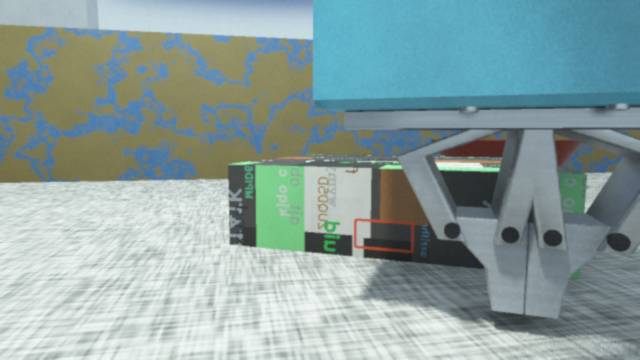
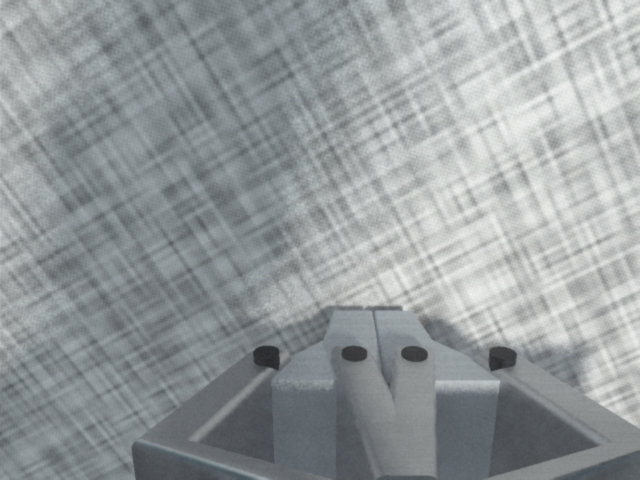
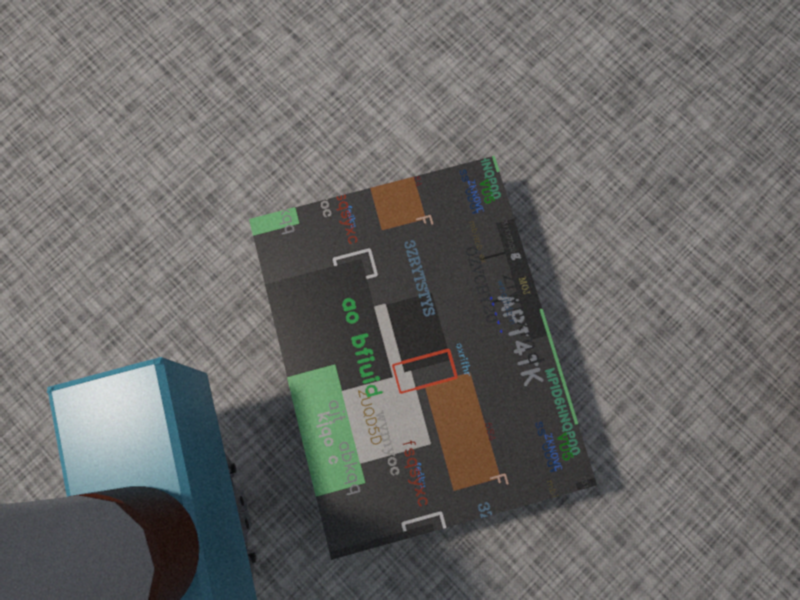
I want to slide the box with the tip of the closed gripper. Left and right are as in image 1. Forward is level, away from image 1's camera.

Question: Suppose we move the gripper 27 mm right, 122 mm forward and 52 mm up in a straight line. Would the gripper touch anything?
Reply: Yes.
